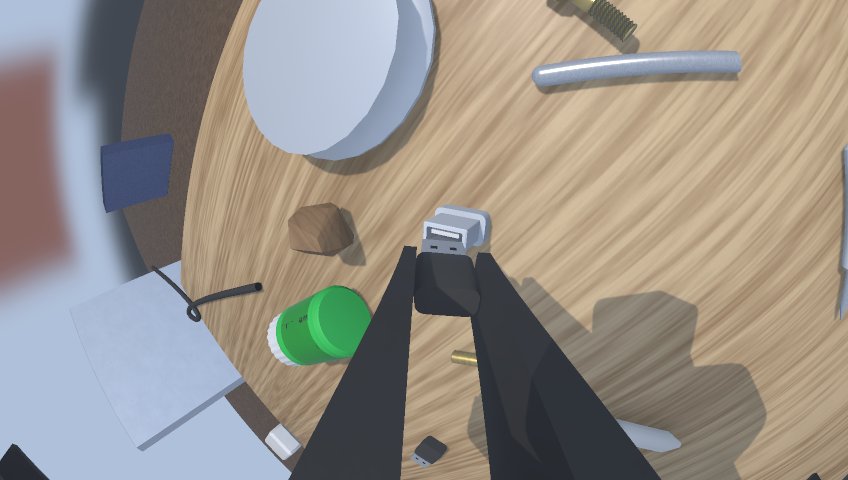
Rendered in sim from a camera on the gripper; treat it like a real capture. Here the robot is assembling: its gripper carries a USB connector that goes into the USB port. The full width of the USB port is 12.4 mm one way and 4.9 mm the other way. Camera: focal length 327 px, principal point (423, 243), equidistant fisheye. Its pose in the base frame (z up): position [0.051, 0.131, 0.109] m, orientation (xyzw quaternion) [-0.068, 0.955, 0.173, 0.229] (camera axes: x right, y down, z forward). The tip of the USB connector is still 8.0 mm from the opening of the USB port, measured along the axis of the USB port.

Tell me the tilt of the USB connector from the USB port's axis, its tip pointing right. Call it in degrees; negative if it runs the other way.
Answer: -27
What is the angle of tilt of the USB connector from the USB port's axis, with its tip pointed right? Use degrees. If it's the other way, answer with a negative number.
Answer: -27
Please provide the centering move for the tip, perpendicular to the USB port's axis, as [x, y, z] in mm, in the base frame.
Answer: [3.0, -0.1, 0.0]
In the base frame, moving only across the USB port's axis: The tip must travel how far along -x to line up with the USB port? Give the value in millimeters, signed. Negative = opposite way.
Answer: -3
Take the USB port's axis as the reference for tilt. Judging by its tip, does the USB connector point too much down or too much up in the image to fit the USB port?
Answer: up
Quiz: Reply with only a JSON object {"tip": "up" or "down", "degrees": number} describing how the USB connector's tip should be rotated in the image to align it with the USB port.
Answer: {"tip": "down", "degrees": 3}
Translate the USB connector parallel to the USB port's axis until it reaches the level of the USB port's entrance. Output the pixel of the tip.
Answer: (452, 239)
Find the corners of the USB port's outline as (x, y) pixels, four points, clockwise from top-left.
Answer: (426, 226), (462, 233), (461, 248), (426, 240)
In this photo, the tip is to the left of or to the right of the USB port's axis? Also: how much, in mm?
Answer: right, 3 mm
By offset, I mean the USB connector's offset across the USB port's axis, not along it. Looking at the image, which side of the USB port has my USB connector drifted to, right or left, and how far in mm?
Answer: Right, 3 mm
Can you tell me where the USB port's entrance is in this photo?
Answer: (443, 237)
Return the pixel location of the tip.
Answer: (441, 247)
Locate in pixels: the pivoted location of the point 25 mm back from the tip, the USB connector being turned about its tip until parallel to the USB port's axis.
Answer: (396, 280)
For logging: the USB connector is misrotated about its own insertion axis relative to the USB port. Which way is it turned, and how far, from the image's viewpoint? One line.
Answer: clockwise 3 degrees
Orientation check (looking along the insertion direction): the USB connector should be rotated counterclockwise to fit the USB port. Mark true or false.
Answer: True
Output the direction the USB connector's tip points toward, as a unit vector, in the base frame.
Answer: [0.45, -0.03, -0.89]
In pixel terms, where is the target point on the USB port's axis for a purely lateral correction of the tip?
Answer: (432, 244)
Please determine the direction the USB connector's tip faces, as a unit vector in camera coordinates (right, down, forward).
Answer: [0.01, -0.39, 0.92]
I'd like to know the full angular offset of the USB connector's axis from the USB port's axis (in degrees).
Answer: 27°
